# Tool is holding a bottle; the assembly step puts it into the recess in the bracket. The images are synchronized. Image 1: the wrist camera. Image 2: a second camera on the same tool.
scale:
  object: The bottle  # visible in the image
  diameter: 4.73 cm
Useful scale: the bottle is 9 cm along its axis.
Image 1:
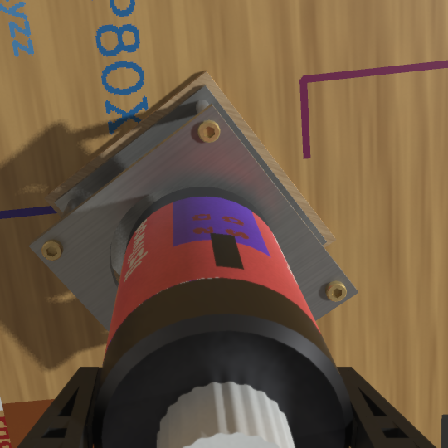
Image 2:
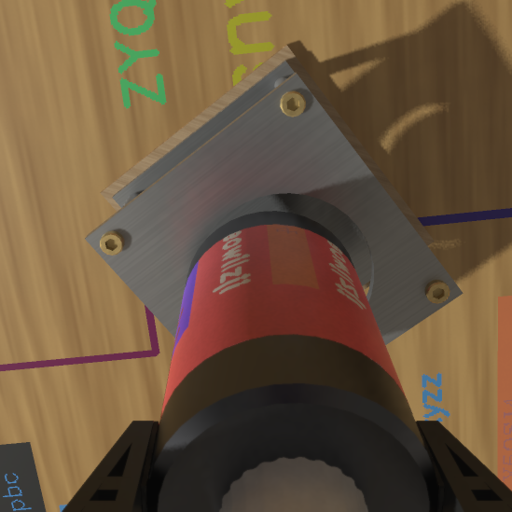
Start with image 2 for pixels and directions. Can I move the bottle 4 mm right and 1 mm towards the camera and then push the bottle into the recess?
Not yet. Swing the bottle's tail end 2° towards the camera, pivoting on its leading end. Then make that move, and guide it straight in.
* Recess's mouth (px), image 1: (187, 259)
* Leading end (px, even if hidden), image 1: (200, 256)
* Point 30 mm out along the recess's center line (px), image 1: (190, 310)
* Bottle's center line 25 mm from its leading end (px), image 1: (205, 294)
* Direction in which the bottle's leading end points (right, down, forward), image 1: [0.00, -0.23, 0.97]
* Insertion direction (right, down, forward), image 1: [0.00, -0.26, 0.96]
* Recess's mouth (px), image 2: (285, 278)
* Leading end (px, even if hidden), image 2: (271, 287)
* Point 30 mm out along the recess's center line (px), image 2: (294, 332)
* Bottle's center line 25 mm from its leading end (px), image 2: (275, 336)
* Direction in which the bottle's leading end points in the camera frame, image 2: [0.00, -0.30, 0.95]
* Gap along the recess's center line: 2 mm
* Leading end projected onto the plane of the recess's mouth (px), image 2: (270, 284)
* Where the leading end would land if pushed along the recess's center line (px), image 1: (200, 253)
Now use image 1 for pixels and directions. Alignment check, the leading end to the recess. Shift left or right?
Left
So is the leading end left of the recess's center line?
No
